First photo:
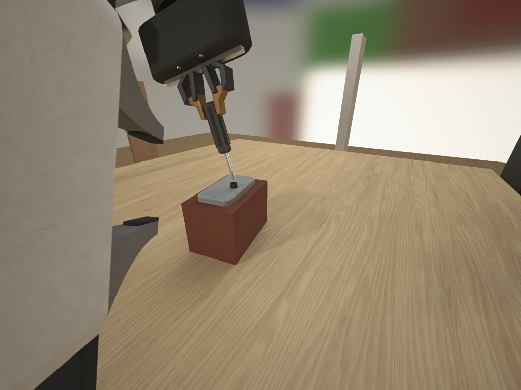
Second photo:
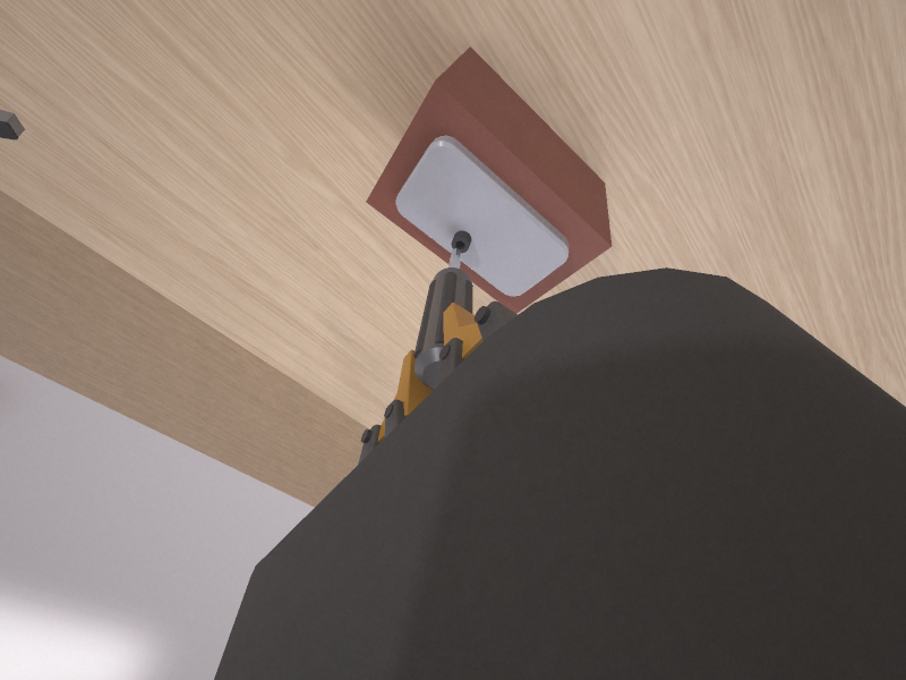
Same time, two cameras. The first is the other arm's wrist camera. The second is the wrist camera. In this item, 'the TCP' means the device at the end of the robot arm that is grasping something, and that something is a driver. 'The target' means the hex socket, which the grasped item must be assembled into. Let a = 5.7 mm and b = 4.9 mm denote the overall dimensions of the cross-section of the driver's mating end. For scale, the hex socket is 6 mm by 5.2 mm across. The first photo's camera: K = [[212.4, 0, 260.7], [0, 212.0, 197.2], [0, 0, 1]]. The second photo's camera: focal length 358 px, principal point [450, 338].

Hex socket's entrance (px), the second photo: [460, 245]
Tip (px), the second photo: [455, 252]
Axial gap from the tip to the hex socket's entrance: 6.3 mm
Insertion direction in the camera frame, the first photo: [0.00, 0.90, 0.43]
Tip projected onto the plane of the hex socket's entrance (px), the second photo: [458, 246]
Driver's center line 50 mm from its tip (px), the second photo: [451, 296]
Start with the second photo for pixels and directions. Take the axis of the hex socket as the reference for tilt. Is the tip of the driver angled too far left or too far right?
Too far left
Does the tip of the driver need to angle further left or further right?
Further right
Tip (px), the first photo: [234, 179]
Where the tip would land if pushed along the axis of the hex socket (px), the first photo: [234, 183]
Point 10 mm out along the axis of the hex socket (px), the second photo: [456, 255]
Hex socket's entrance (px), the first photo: [233, 183]
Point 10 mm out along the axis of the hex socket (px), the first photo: [233, 176]
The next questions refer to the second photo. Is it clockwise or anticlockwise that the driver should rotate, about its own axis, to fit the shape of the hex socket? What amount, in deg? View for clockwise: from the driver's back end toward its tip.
Unclear from this view: somewhere between 11 deg clockwise and 20 deg anticlockwise. I'd look again from closer, or from another side.
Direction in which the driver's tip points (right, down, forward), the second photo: [0.06, -0.57, 0.82]
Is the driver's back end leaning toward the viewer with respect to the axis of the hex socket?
Yes
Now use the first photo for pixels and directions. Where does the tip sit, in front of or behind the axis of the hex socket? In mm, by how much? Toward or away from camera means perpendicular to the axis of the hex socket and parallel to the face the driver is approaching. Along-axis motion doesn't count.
In front, 0.9 mm
